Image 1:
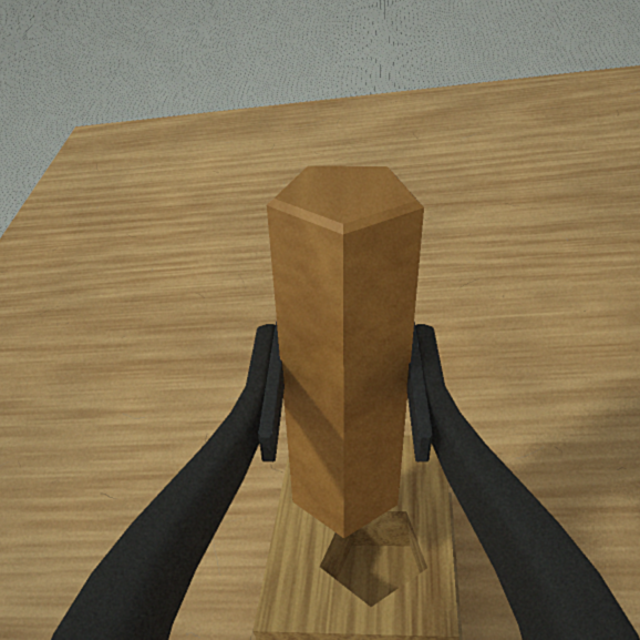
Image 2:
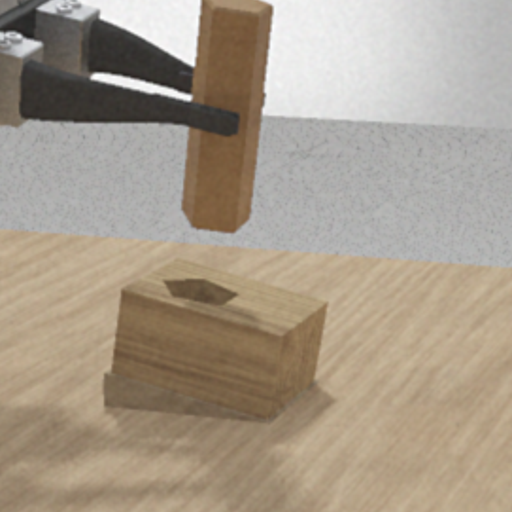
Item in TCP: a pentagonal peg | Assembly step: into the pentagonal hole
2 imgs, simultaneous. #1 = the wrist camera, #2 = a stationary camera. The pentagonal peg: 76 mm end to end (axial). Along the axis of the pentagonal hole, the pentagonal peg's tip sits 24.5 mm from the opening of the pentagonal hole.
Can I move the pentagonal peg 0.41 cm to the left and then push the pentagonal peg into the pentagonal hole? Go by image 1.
Not yet. That move goes the wrong way. Tilt the pentagonal peg's back end 7.0° to the left, pivoting on its tip. Turn it 2.9° clockwise, as seen from its back end. Move the pentagonal peg 0.41 cm to the right. Then slide it straight in.

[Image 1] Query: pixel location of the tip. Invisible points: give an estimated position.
[345, 491]

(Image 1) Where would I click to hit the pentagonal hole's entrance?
[373, 550]

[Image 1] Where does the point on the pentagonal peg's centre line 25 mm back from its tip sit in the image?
[345, 416]

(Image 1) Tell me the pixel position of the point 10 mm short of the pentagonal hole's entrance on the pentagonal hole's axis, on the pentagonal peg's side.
[369, 528]

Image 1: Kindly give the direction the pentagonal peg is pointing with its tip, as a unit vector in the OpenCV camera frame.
[0.00, 0.81, 0.59]

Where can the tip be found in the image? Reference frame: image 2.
[214, 220]

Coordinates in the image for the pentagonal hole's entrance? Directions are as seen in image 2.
[200, 291]

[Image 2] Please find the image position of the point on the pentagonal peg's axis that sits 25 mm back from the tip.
[222, 151]

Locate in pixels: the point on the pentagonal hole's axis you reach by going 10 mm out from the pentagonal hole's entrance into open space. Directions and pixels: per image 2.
[204, 263]

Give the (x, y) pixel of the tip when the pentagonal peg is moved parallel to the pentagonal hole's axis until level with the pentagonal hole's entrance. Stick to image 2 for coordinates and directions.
[204, 288]

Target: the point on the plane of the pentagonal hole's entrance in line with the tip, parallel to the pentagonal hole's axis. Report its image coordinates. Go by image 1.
[357, 550]

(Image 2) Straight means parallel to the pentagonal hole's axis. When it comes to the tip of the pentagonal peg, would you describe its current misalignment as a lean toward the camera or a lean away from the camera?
Away

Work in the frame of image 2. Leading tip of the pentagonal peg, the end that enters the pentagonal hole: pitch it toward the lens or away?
Toward the lens

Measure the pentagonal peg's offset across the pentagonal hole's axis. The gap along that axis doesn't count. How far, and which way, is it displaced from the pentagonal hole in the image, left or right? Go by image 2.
1.5 mm right

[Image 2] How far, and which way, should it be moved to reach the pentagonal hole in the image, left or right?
1.5 mm left
